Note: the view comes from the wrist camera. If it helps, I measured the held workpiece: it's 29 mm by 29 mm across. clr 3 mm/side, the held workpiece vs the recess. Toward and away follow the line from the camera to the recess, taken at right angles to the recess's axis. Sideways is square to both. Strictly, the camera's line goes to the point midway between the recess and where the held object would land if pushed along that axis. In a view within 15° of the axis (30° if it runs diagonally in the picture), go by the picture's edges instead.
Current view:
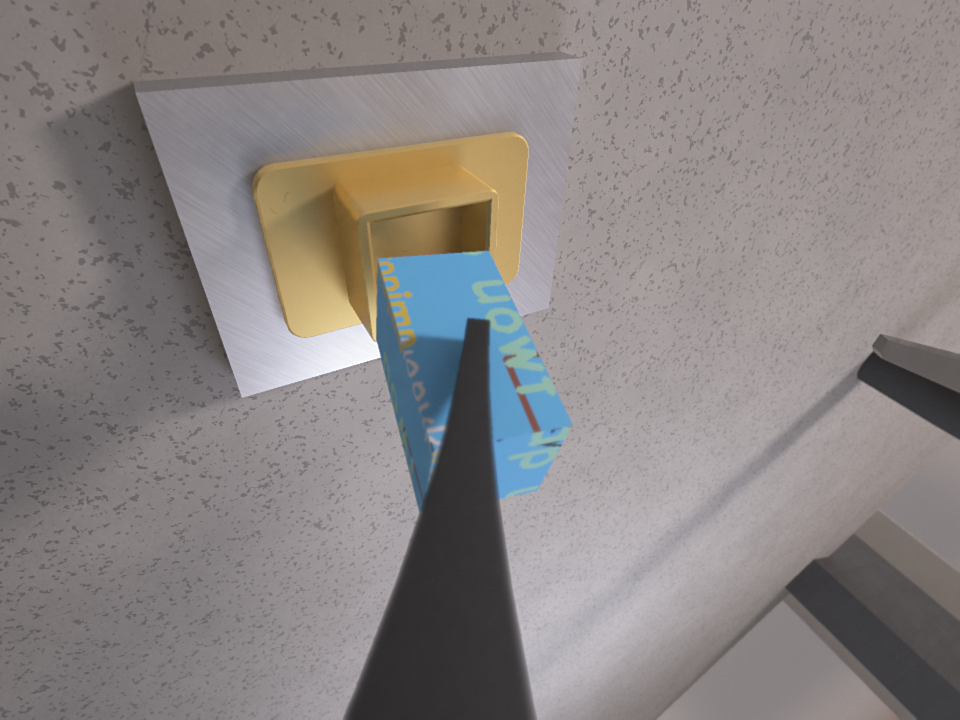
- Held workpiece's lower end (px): (429, 296)
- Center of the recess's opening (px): (434, 269)
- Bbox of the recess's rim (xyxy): [370, 202, 488, 333]
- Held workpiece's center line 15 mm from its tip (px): (443, 336)
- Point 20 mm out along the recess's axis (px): (465, 303)
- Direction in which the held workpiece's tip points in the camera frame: [-0.30, -0.76, 0.58]
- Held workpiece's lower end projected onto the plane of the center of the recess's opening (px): (411, 275)
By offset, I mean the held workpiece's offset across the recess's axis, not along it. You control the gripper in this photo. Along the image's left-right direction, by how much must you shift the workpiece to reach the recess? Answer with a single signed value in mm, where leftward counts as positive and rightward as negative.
-6 mm
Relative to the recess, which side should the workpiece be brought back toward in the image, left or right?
Right
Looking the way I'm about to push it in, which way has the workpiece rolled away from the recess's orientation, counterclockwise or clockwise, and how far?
Clockwise, 3°.
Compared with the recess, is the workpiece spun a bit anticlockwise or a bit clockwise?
clockwise
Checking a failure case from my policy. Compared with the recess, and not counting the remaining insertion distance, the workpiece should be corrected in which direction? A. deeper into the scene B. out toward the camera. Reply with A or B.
A
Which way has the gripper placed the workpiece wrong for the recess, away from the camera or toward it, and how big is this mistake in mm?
Toward the camera, 4 mm.
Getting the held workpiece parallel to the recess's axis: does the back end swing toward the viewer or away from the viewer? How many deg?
5° toward
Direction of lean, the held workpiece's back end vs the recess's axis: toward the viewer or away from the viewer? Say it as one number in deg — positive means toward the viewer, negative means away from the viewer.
-5
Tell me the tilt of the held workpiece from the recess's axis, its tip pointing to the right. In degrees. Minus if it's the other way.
15
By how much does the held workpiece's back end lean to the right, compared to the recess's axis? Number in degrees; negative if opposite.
-15
